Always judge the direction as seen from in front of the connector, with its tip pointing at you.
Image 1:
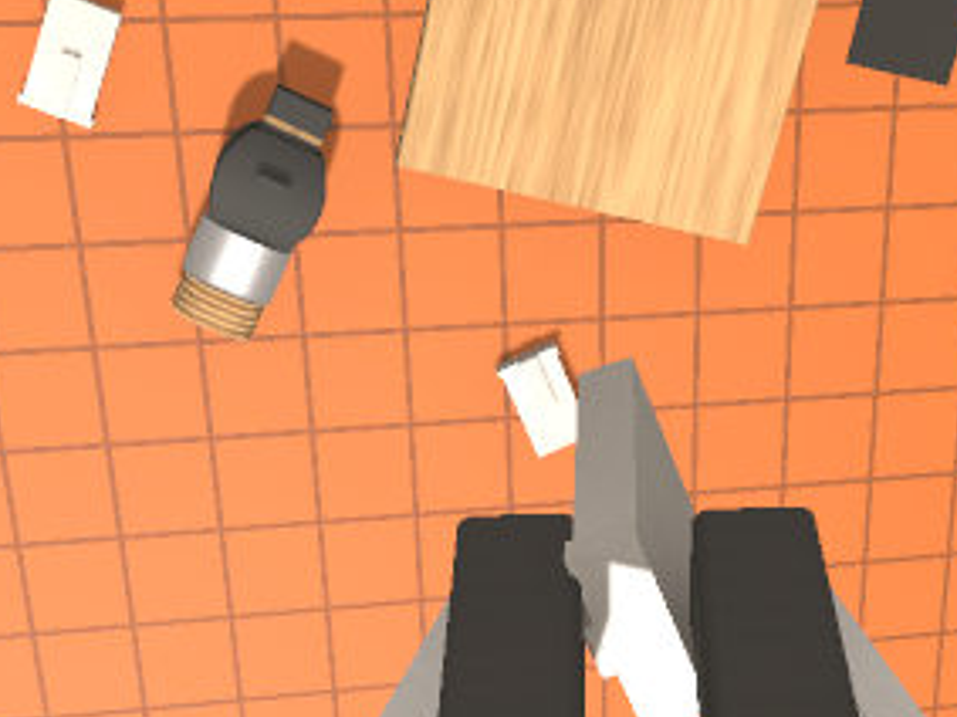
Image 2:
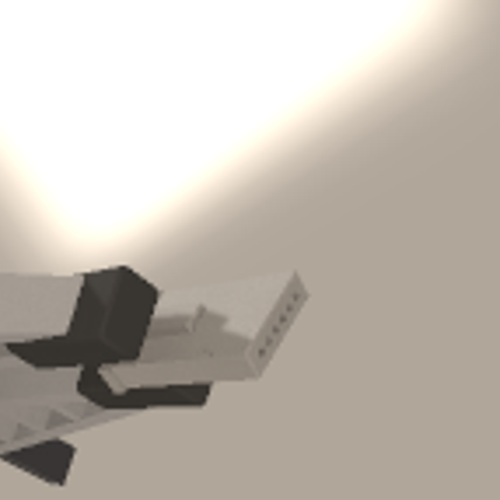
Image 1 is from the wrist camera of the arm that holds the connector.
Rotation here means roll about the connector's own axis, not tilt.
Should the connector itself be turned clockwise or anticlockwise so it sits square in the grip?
Anticlockwise
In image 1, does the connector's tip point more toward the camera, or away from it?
Away
